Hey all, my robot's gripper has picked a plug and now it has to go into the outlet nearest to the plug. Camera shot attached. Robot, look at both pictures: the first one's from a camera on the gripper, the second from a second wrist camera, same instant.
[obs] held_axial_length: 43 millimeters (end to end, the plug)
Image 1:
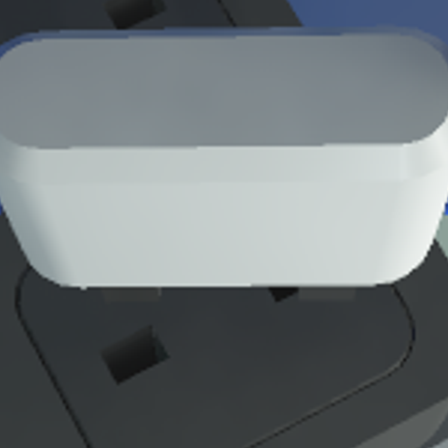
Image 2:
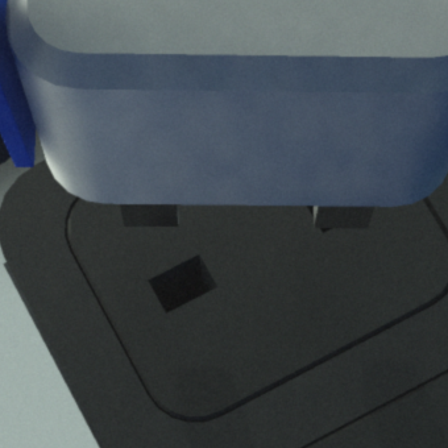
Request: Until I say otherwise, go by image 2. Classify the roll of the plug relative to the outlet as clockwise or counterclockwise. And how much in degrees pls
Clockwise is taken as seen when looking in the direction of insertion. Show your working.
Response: Across its leading end, its midline runs from (124, 211) to (367, 214)
Matched to the outlet, that would run from (138, 266) to (351, 161)
So it's rolled about 28° clockwise
Final answer: clockwise, 28°

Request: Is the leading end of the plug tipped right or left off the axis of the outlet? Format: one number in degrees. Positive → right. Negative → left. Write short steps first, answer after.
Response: Leading end at (246, 213)
30 mm back along its center line: (252, 83)
If it were straight, that would be at (244, 86)
The difference has a component of 7.6 px right
At about 10.79 px/mm, that's 7.6 / 10.79 = 0.7 mm
Its rear end leans asin(0.7 / 30) = 1° that way, so its leading end points left
Final answer: -1

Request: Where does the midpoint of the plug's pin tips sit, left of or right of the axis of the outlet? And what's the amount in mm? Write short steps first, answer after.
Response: Leading end at (246, 213), outlet at (261, 243)
Gap along the axis ≈ 9.3 mm
Pushed straight in, it lands at (246, 242)
Its miss has a component of 14.7 px left
Scale that way ≈ 8.05 px/mm
Offset = 14.7 / 8.05 = 1.8 mm
Final answer: left, 1.8 mm
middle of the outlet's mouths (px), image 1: (213, 313)
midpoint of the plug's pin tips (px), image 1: (229, 286)
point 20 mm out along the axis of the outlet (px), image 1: (212, 247)
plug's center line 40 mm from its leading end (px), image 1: (219, 111)
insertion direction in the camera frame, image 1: [0.00, 0.22, 0.97]
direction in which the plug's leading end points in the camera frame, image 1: [0.02, 0.21, 0.98]
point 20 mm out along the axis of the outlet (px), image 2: (262, 175)
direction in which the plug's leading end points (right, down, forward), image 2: [-0.02, 0.23, 0.97]
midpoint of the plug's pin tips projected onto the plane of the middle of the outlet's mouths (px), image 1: (228, 314)

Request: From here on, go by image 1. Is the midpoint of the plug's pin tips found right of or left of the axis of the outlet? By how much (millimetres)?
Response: right, 1.8 mm

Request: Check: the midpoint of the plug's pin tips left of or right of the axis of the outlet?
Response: right
